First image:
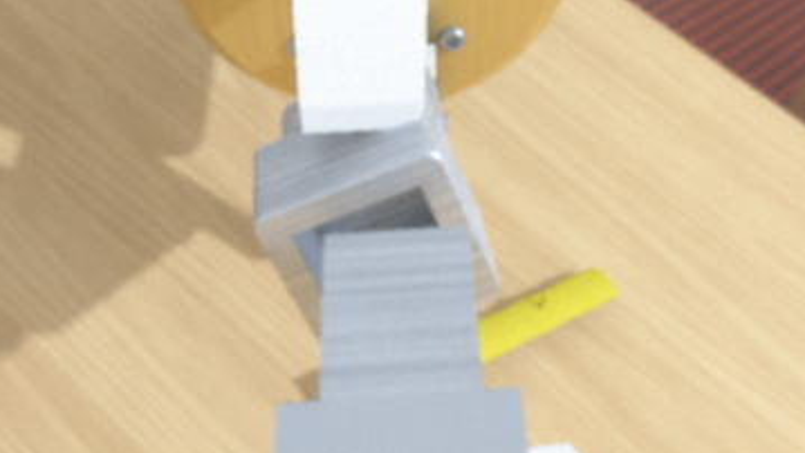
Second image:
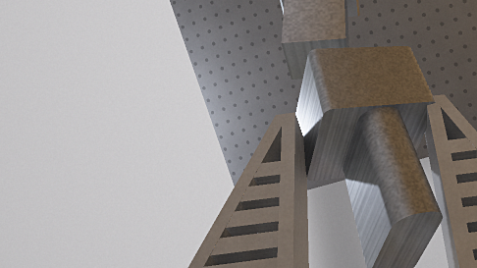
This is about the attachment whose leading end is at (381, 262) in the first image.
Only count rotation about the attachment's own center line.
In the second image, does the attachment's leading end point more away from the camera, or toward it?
away

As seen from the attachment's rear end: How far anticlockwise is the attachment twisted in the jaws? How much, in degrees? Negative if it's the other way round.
-17.6

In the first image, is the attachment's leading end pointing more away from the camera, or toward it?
toward

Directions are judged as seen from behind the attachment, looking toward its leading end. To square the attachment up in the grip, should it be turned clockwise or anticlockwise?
anticlockwise

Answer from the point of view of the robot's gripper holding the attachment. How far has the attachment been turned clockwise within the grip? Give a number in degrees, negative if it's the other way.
17.6
